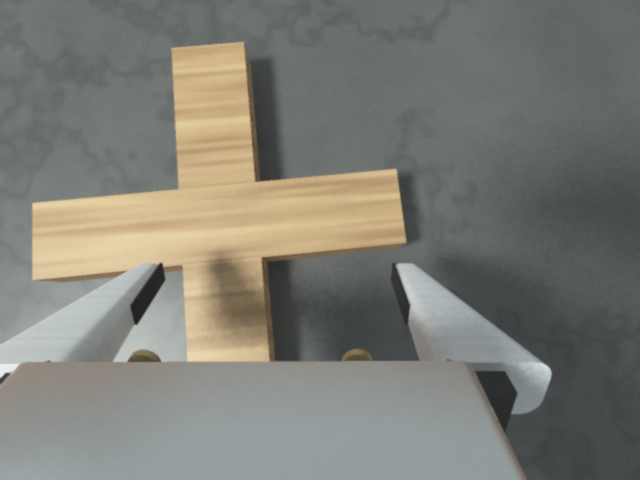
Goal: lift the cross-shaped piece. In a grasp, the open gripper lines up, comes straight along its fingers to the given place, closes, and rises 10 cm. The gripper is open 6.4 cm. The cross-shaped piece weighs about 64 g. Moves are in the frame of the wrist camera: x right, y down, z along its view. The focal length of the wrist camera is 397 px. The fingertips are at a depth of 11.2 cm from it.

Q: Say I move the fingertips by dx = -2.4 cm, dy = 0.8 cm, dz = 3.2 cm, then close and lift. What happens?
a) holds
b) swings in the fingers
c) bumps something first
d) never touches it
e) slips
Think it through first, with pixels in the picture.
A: Open fingertips: [131, 287] and [308, 287]
Their height above the table: 0.7 cm
Way in: clear.
The fingers overlap it by 1.4 cm from their tips.
Width at the pads: 2.7 cm
Once gripped, the pads press on it head-on.
Weight: about 64 g
Center of mass: [224, 227]
The pads can hold that.
Answer: a

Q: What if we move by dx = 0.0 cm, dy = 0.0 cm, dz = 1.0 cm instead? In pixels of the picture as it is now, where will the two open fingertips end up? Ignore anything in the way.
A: [175, 268] and [384, 268]

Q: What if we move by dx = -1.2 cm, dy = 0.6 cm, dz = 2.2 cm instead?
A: [153, 284] and [344, 284]

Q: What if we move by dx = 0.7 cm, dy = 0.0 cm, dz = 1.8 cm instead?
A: [206, 266] and [402, 266]
